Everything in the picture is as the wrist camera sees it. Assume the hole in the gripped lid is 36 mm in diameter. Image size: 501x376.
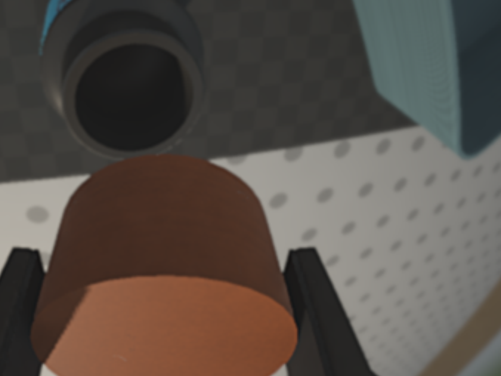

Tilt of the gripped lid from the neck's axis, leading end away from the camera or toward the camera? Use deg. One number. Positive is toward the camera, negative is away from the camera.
-3.9
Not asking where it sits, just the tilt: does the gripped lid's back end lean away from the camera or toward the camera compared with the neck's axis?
toward
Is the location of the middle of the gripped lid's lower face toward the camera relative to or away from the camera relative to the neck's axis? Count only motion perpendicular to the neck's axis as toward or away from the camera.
away
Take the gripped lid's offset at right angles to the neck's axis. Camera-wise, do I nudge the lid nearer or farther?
nearer
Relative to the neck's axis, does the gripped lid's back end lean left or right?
left
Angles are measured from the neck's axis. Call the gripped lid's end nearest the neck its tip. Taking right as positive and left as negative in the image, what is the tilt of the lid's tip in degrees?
11.5°
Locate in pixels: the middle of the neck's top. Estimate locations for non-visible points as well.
(135, 100)
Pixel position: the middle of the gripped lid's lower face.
(164, 239)
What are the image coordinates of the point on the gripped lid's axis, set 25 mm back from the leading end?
(164, 349)
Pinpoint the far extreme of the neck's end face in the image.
(151, 156)
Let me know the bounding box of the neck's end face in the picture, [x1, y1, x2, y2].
[64, 33, 203, 159]
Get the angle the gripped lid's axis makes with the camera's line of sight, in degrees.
44.9 degrees
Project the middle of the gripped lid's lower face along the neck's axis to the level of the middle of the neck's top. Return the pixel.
(137, 150)
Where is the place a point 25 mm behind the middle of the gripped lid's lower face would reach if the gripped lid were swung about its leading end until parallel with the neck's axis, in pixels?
(197, 347)
